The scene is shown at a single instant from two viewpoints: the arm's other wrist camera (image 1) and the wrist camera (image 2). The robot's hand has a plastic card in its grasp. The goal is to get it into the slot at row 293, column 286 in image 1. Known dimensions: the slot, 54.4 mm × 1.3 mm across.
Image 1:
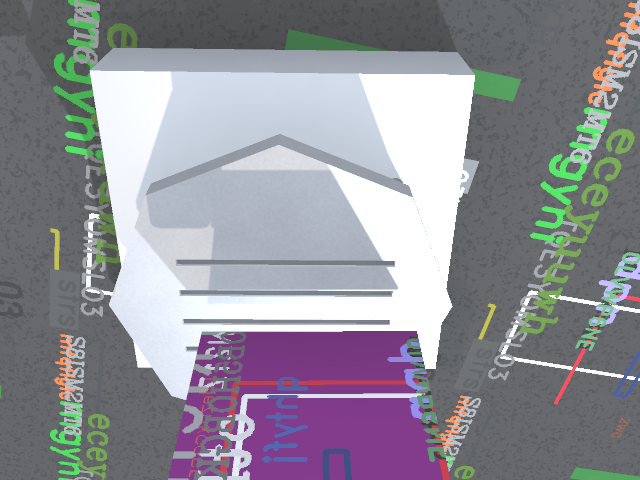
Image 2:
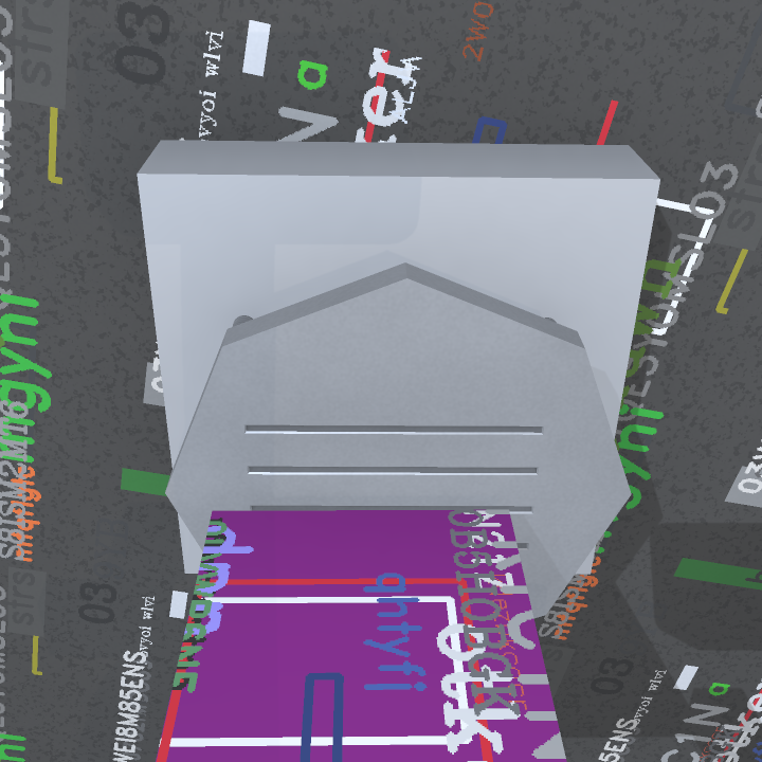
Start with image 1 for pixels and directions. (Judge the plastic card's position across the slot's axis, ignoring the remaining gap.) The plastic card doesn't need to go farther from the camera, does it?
No, it doesn't.
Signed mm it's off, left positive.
-6.2 mm
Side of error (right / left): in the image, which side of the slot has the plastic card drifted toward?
Right
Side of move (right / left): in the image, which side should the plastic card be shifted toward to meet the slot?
Left
